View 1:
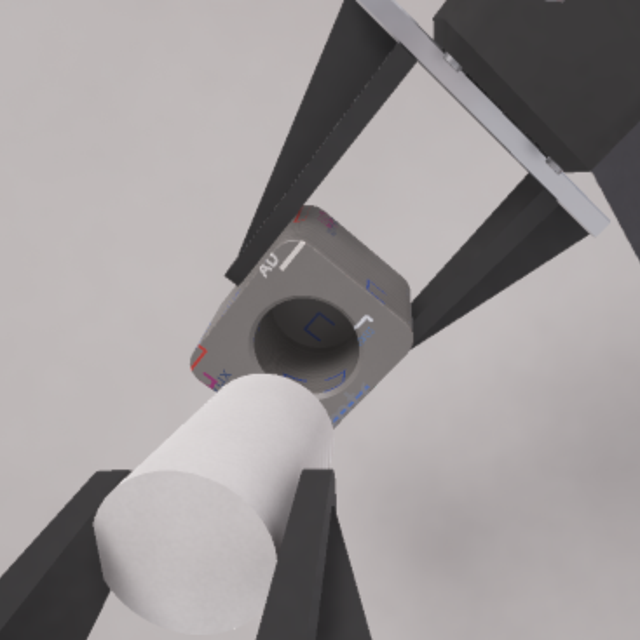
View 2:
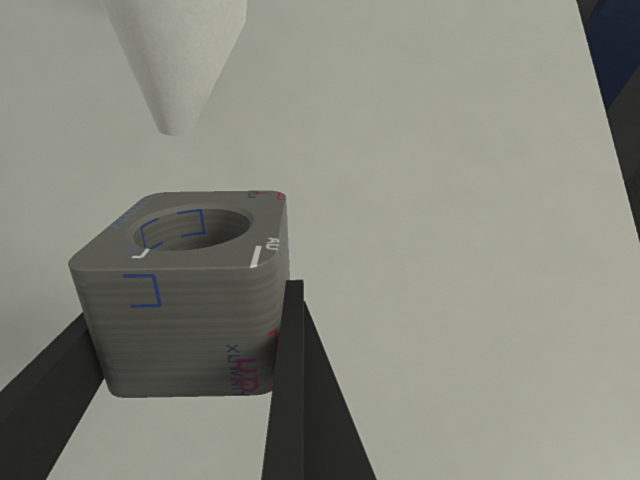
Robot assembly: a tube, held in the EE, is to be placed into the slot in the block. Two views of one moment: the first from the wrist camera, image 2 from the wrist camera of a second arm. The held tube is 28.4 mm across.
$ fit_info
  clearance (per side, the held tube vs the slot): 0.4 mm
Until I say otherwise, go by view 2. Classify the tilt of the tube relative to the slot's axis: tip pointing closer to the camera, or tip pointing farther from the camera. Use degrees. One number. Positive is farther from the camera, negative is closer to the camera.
7
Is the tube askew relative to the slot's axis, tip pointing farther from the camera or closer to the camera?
farther
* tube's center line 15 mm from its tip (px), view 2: [174, 63]
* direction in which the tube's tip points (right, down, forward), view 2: [-0.18, 0.86, 0.48]
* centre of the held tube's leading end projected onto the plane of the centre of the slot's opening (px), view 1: [306, 357]
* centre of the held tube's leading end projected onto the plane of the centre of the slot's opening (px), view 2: [188, 221]
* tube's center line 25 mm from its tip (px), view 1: [269, 436]
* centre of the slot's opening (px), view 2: [192, 223]
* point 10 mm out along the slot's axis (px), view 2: [186, 186]
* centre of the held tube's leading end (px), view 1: [296, 398]
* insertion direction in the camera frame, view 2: [0.01, 0.90, 0.43]
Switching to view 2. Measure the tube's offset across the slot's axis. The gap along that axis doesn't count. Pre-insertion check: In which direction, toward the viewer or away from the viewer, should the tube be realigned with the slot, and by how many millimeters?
Toward the viewer, 2.0 mm
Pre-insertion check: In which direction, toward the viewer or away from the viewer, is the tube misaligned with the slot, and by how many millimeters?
Away from the viewer, 2.0 mm
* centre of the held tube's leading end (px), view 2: [174, 131]
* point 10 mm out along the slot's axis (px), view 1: [302, 366]
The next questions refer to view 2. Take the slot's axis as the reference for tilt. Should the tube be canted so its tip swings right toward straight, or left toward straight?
Right
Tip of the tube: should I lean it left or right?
Right.
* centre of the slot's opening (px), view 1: [306, 350]
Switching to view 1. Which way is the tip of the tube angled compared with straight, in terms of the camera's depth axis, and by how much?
Away from the camera, 8°
